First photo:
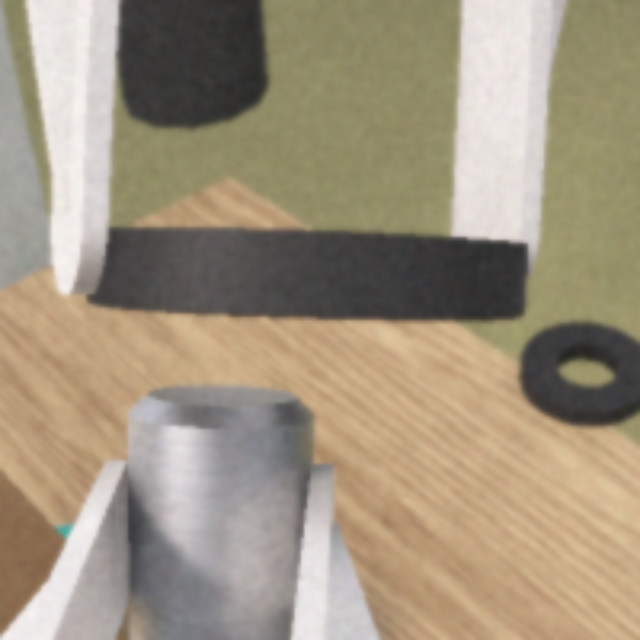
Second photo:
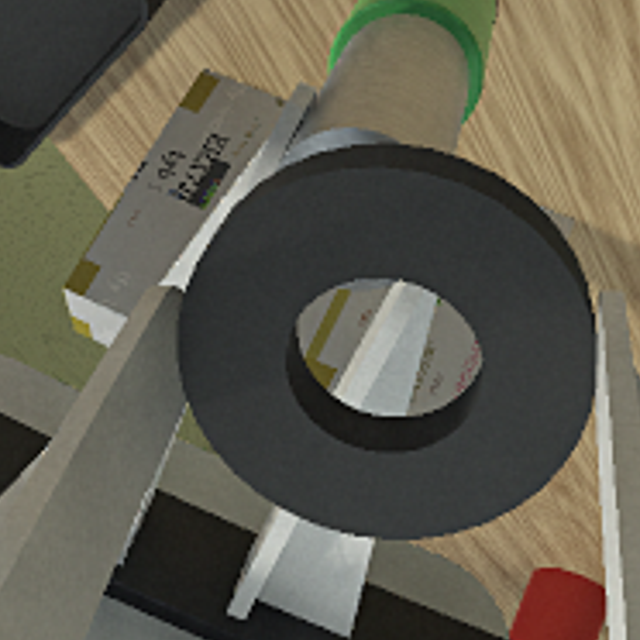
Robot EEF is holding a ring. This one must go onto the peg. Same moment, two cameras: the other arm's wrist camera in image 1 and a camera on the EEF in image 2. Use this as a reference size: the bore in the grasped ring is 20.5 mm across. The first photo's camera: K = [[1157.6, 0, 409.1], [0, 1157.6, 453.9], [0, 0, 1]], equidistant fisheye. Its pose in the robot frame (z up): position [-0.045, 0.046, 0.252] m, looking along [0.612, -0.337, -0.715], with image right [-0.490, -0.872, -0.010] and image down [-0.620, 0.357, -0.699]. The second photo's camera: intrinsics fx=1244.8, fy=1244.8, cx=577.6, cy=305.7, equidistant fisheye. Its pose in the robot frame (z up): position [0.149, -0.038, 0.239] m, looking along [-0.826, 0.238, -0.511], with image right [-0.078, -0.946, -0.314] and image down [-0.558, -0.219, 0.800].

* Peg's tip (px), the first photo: [222, 394]
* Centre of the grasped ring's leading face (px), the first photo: [305, 306]
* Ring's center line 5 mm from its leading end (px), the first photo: [307, 257]
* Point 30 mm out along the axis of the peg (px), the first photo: [232, 113]
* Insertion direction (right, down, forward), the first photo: [-0.05, 0.98, 0.18]
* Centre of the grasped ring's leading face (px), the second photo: [391, 335]
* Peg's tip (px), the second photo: [351, 218]
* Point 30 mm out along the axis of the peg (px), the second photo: [304, 351]
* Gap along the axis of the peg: 10.1 mm
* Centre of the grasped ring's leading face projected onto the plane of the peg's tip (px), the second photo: [401, 293]
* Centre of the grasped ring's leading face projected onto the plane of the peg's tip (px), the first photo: [302, 406]
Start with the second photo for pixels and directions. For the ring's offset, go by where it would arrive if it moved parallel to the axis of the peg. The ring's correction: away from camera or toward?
Toward the camera.
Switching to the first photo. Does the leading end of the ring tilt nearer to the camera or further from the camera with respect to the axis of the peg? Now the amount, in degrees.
Nearer, 1 deg
